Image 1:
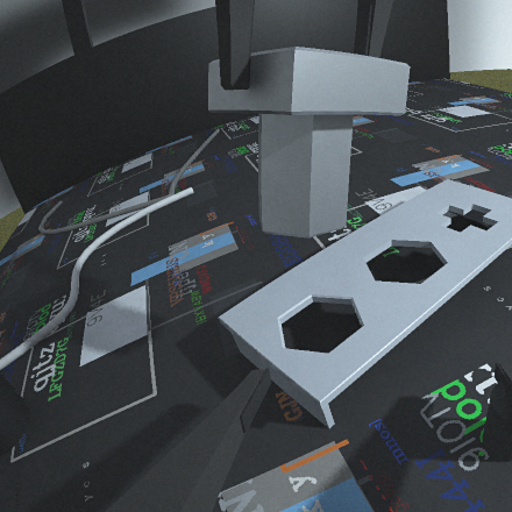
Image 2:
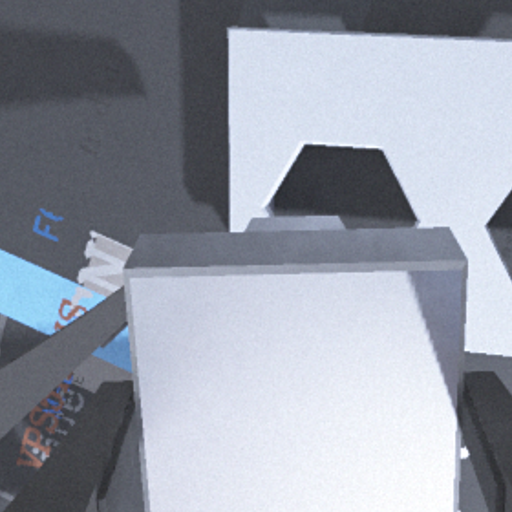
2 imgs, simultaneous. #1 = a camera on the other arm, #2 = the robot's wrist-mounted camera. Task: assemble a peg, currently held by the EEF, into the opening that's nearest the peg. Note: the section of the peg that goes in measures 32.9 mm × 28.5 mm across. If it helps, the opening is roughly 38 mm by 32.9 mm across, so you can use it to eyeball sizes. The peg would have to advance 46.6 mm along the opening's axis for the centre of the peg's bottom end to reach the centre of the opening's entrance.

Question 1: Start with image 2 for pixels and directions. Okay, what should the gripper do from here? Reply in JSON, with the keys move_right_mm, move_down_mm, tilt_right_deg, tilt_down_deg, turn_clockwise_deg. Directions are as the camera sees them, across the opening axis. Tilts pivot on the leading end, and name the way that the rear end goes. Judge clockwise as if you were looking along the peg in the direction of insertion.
{"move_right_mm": -1.1, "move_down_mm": -1.9, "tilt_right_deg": -15, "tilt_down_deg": 0, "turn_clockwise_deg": 2}
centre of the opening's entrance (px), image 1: (319, 321)
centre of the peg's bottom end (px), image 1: (301, 223)
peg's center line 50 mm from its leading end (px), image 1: (306, 79)
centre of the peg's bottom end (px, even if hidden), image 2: (296, 284)
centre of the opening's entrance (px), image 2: (339, 214)
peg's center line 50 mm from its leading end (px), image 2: (299, 397)
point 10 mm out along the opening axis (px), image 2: (330, 225)
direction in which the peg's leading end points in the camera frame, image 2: [-0.02, -0.35, 0.94]
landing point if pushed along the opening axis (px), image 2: (343, 222)
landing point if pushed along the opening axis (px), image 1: (323, 321)
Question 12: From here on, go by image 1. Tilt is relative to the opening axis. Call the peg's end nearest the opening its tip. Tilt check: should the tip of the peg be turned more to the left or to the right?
right
